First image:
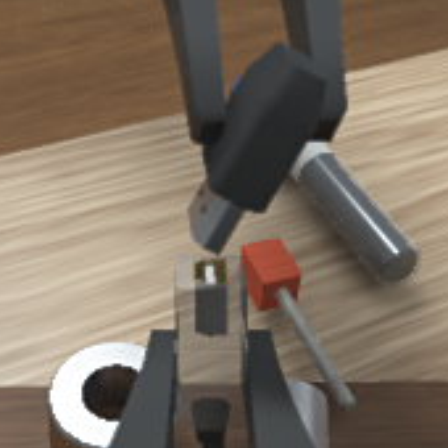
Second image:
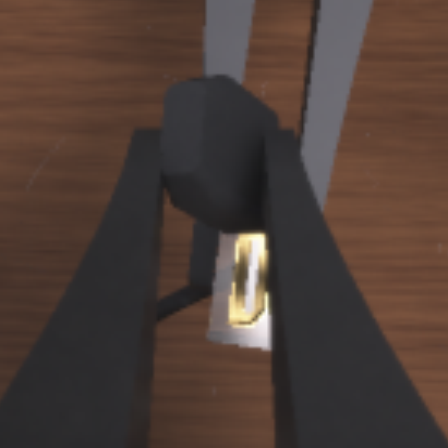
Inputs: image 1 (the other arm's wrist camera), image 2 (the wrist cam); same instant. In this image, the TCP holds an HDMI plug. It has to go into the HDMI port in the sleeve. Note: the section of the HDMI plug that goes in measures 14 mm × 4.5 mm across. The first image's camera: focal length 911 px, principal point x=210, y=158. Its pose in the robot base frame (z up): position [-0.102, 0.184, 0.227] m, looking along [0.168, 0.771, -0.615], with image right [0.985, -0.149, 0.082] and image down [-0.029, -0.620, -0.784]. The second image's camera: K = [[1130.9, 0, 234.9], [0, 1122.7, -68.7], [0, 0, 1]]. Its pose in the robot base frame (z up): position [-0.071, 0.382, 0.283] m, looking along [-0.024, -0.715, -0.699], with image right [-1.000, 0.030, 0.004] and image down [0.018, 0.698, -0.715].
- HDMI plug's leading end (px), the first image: x=201, y=229
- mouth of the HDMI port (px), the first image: x=210, y=270
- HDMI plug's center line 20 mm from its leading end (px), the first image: x=266, y=119
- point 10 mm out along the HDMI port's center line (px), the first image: x=209, y=212
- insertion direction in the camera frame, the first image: [0.00, 0.99, 0.14]
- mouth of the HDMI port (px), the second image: x=252, y=276
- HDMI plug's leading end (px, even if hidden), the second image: x=275, y=188
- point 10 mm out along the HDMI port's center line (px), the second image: x=254, y=278
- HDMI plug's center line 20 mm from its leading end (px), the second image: x=216, y=149
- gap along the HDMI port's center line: 10 mm
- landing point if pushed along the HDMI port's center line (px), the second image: x=272, y=191
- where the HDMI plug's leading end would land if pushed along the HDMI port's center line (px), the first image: x=201, y=294
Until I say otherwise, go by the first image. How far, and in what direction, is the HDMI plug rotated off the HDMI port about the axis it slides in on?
7 degrees counterclockwise
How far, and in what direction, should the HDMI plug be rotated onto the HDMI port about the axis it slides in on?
7 degrees clockwise
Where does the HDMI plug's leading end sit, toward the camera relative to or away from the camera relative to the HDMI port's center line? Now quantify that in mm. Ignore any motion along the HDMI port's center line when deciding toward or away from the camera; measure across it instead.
14 mm toward
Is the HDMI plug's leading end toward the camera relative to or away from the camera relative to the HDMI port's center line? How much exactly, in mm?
14 mm toward
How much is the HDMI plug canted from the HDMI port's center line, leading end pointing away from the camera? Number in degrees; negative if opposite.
11
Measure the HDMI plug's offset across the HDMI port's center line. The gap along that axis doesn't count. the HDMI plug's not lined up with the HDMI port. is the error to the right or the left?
to the left
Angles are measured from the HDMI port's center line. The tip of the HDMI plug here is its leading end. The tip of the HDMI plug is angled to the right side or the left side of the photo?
It is angled to the left side.
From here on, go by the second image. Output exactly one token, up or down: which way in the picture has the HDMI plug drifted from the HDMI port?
up
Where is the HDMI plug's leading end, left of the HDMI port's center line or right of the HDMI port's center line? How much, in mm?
3 mm right
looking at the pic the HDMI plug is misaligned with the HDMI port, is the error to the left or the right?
to the right
